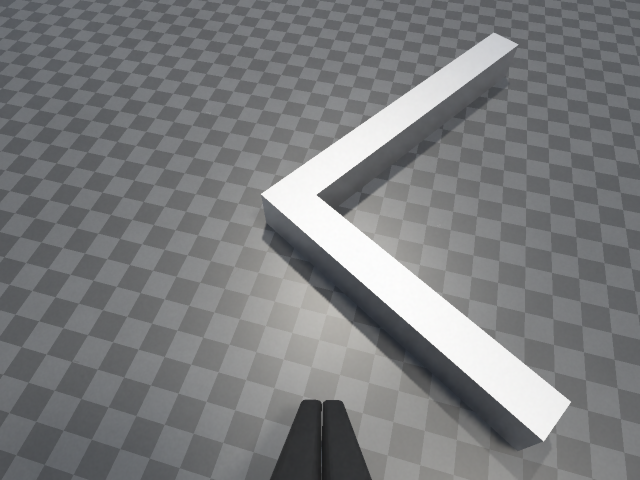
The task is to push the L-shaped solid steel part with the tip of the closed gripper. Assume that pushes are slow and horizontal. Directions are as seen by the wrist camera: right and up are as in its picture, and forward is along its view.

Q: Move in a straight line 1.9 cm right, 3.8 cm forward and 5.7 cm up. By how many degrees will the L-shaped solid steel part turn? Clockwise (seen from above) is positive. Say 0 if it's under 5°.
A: 0

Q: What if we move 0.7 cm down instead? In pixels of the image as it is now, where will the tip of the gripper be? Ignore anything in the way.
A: [322, 435]
